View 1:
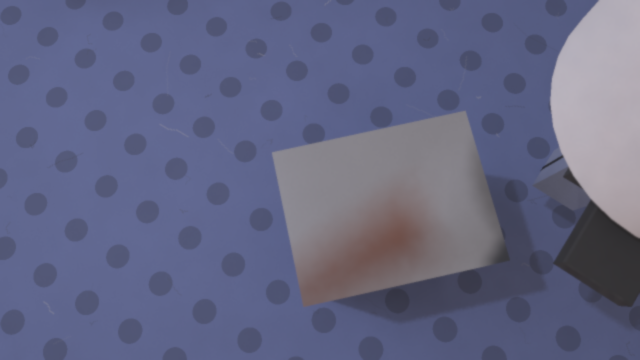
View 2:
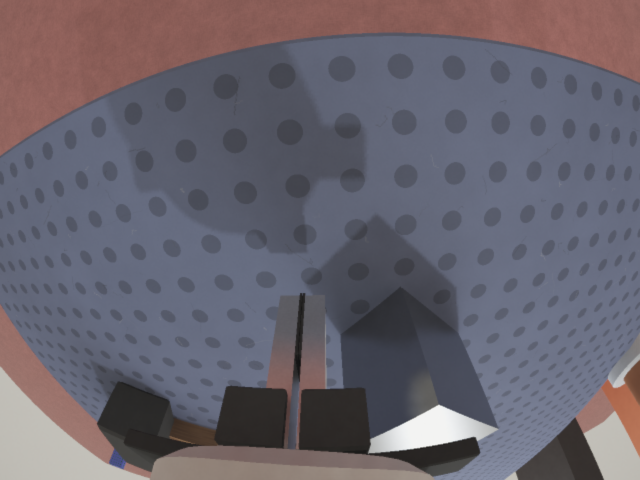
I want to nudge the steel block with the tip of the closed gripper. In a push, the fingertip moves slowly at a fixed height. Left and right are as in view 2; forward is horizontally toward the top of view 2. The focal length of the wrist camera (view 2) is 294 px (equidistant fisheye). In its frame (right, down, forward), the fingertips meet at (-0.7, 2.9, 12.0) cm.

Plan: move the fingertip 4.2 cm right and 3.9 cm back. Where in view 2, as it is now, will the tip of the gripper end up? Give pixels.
(389, 363)

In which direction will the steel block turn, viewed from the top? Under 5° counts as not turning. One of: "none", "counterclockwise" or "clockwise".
none

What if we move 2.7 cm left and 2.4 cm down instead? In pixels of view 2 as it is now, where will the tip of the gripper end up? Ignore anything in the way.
(252, 274)

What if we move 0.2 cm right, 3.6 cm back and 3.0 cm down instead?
(311, 320)
